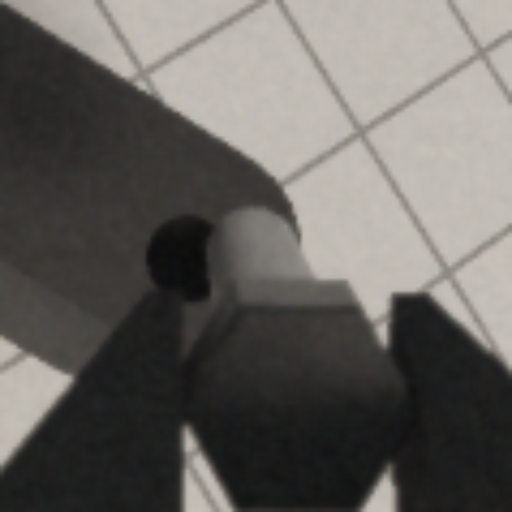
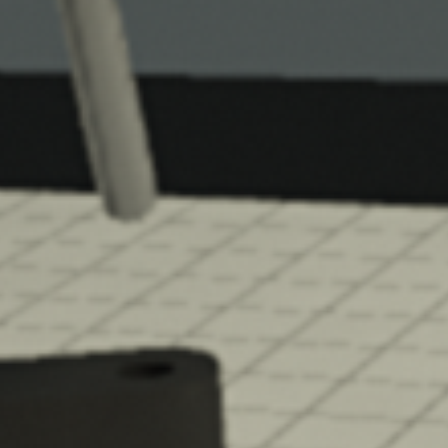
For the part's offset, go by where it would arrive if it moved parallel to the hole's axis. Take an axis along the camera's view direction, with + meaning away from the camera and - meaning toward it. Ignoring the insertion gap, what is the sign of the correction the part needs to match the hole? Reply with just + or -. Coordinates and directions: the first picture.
+
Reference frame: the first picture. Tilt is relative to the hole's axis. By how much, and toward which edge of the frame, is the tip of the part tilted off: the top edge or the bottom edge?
8° toward the top edge
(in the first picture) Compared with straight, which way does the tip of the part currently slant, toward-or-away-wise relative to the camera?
Away from the camera
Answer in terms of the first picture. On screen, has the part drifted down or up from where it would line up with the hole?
Down
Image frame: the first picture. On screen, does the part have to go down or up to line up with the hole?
Up
